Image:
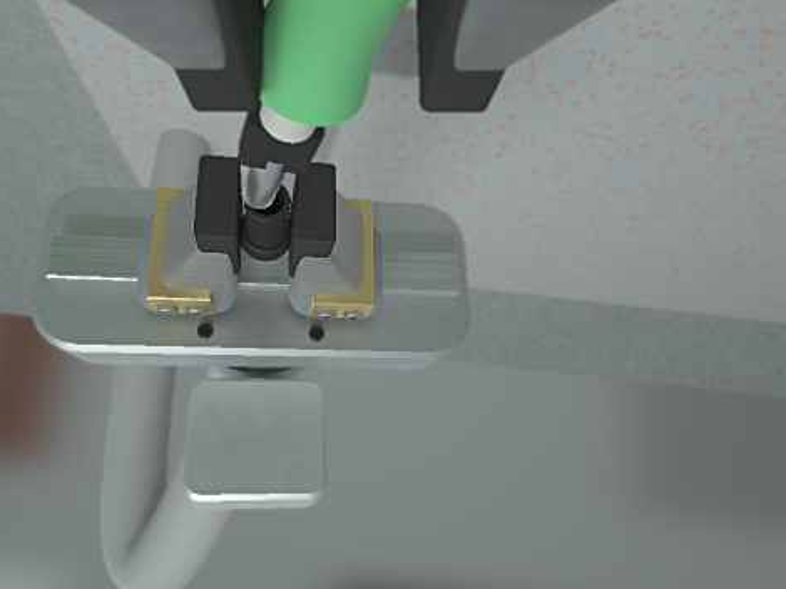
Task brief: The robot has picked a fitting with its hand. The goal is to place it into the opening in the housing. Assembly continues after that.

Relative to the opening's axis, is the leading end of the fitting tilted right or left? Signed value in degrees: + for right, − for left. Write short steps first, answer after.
Leading end at [257, 195]
50 mm back along its center line: [325, 24]
If it were straight, that would be at [259, 35]
The difference has a component of 65.7 px right
At about 7.45 px/mm, that's 65.7 / 7.45 = 8.8 mm
Its back end leans asin(8.8 / 50) = 10° that way, so its leading end points left
Answer: -10
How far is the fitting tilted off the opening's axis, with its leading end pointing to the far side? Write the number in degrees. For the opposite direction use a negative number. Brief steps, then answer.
If it were straight, the fitting would be seen about 25° from end-on
It's seen about 30° from end-on
Its back end leans 30 - 25 = 5° to the far side, so its leading end points to the near side
Answer: -5
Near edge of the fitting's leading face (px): [257, 209]
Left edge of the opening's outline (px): [250, 198]
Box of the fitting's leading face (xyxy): [241, 180, 273, 209]
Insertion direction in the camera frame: [-0.14, 0.28, 0.95]
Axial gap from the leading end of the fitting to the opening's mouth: 1.7 mm
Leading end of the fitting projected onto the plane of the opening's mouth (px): [257, 198]
